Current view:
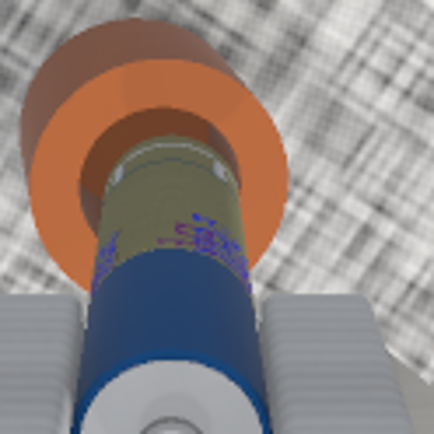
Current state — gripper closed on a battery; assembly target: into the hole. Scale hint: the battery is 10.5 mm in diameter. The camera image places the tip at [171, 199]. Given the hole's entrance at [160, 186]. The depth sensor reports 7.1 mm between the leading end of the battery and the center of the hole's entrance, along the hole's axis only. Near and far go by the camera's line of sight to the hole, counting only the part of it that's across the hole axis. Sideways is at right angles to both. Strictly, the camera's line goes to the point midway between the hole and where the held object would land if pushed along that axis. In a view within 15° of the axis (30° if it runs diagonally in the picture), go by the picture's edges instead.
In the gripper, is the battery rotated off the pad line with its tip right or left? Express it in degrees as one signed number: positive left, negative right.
0
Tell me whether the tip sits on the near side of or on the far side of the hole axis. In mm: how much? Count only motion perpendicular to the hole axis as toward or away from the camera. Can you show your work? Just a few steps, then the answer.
Tip at [171, 199], hole at [160, 186]
Gap along the axis ≈ 7.1 mm
Pushed straight in, it lands at [159, 174]
Its miss has a component of 11.6 px to the near side
Scale that way ≈ 11.58 px/mm
Offset = 11.6 / 11.58 = 1.0 mm
=> 1.0 mm to the near side
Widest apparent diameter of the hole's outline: 163 px
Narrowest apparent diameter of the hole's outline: 154 px
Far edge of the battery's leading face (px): [197, 255]
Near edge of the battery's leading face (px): [144, 142]
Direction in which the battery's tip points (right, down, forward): [0.00, -0.24, 0.97]
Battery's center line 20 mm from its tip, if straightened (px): [213, 285]
